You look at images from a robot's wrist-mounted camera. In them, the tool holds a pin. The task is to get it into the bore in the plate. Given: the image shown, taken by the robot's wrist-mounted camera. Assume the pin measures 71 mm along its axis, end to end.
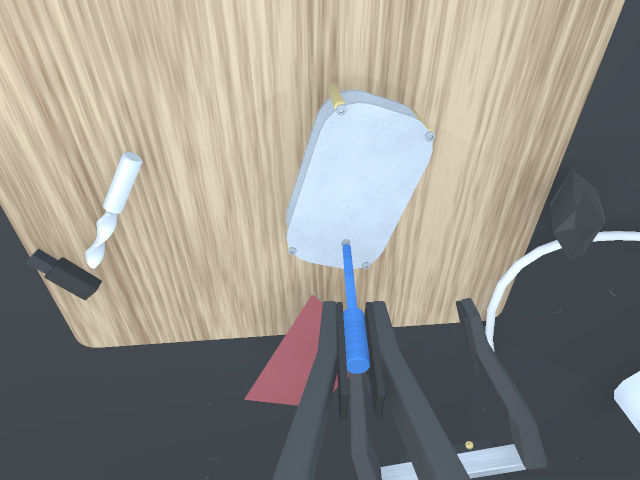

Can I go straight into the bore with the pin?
No. Tilt the pin's back end 4.9 deg to the right, pivoting on its leading end. Then push it straight in.

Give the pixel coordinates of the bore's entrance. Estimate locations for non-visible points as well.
[345, 242]

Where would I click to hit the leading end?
[346, 247]

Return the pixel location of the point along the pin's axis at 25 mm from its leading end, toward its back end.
[349, 280]

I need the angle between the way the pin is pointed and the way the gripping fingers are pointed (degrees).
0.0 deg

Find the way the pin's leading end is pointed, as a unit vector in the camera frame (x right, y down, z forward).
[0.00, -0.59, 0.81]

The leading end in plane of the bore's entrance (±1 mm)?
No

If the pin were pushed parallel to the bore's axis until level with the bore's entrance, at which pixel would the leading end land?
[345, 242]

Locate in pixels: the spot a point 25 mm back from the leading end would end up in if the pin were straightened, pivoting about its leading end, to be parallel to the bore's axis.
[354, 280]
